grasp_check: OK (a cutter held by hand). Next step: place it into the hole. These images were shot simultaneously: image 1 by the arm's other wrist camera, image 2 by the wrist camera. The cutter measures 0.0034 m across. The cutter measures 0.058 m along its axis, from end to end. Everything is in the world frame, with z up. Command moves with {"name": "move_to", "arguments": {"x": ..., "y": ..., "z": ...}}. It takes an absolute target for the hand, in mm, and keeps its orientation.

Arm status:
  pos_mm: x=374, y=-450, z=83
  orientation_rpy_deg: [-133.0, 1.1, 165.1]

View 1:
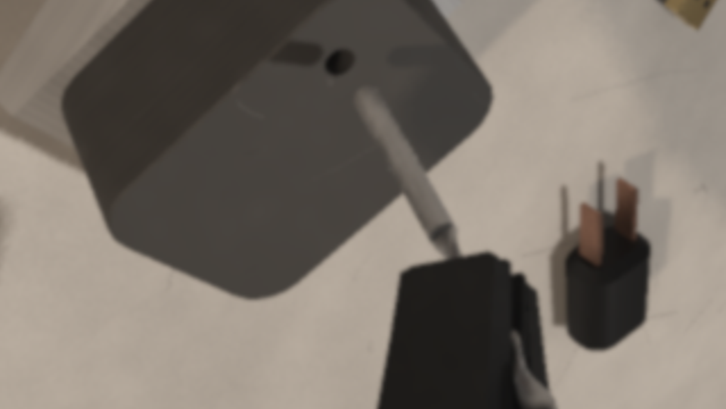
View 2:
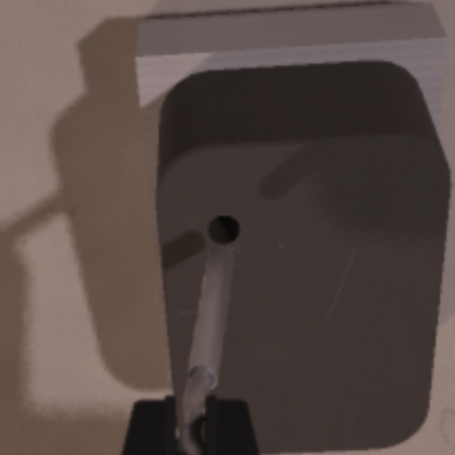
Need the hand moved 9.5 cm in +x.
{"name": "move_to", "arguments": {"x": 469, "y": -450, "z": 83}}
